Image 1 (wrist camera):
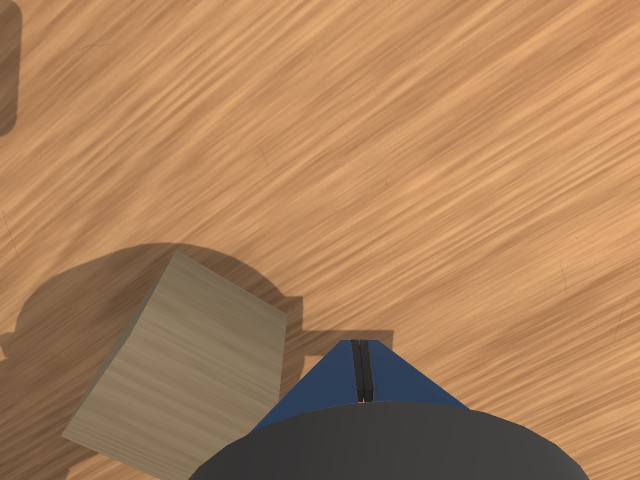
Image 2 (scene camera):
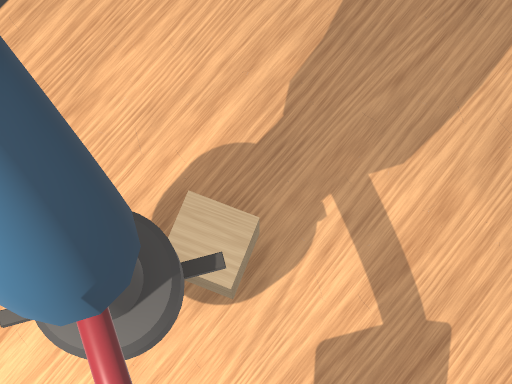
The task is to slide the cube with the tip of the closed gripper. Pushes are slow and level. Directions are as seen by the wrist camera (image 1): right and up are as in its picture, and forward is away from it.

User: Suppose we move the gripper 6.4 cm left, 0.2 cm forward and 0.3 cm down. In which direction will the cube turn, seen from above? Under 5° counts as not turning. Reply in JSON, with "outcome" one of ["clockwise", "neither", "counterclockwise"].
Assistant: {"outcome": "counterclockwise"}

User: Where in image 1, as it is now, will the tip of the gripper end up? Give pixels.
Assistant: [131, 356]

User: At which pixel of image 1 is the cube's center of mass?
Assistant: [186, 368]

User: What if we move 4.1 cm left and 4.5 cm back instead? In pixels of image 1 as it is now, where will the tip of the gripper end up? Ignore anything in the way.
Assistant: [157, 397]

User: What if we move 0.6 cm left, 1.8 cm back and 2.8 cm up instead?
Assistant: [339, 246]
